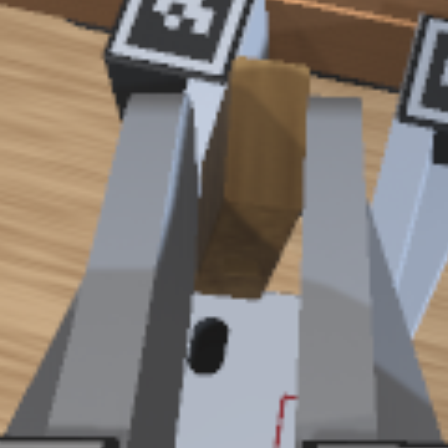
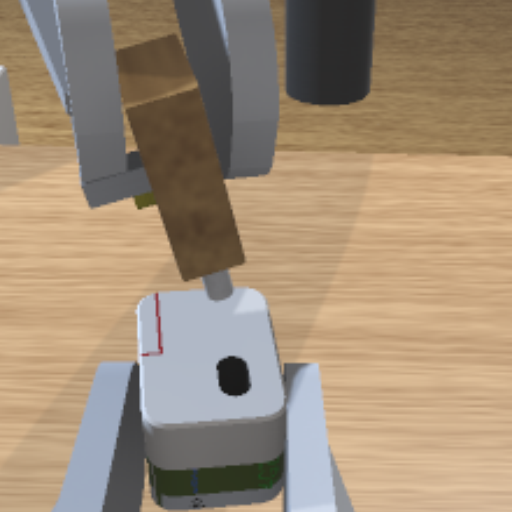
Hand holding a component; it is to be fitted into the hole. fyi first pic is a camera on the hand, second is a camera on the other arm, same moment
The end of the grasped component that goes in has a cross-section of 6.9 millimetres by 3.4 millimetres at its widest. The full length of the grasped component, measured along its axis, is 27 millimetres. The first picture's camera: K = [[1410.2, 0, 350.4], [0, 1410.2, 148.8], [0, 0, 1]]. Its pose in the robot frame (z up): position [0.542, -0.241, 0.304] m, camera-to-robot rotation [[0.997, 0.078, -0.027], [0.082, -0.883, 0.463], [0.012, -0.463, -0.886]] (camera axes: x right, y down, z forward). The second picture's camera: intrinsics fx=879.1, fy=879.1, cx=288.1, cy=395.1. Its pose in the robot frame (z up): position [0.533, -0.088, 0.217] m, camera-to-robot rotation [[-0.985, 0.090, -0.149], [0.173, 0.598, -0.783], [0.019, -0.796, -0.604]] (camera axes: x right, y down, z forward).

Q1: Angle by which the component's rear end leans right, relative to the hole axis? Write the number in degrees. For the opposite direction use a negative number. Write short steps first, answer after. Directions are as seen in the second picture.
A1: Leading end at [218, 285]
20 mm back along its center line: [172, 134]
If it were straight, that would be at [215, 136]
The difference has a component of 43.9 px left
At about 9.49 px/mm, that's 43.9 / 9.49 = 4.6 mm
Its rear end leans asin(4.6 / 20) = 13° that way, so its leading end points right
=> -13
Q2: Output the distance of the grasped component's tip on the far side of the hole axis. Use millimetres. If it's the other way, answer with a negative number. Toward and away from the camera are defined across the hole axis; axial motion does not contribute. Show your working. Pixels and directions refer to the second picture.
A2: The second picture: leading end at [218, 285], hole at [233, 375]
The first picture: leading end at [220, 257], hole at [208, 346]
Let g be the gap along the axis, d the offset away from the second picture's camera, and s the offset to the right in the second picture
s ≈ -1.9 mm
In the second picture it looks 11.0 mm out along the axis: 0.71 g + 0.7 d + 0.01 s = 11.0
In the first picture it looks 9.3 mm out along the axis: 0.48 g - 0.82 d + 0.31 s = 9.3
Solving: g = 17.4 mm, d = -1.9 mm
=> -1.9
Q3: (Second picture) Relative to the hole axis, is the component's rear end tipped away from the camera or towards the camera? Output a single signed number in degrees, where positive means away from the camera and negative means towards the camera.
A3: +3
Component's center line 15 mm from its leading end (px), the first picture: [244, 193]
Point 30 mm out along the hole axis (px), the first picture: [191, 202]
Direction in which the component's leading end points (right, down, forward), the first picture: [-0.24, 0.49, 0.84]
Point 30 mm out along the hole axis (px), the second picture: [233, 187]
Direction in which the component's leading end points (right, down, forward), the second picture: [0.19, 0.72, 0.67]
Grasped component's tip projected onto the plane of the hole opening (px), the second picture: [219, 385]
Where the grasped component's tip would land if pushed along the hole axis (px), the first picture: [227, 335]
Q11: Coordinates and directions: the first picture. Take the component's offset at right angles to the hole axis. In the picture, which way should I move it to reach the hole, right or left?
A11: left
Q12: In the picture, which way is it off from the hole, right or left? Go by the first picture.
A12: right
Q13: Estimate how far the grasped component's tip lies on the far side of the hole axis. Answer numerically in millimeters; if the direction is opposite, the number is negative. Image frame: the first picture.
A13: +1.1
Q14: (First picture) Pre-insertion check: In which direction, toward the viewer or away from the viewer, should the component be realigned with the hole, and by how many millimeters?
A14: Toward the viewer, 1.1 mm
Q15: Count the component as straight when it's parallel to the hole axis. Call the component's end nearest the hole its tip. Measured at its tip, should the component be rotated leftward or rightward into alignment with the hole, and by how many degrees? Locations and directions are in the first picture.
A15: Rightward, 11°
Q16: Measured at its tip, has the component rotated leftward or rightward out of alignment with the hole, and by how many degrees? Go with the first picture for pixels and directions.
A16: Leftward, 11°
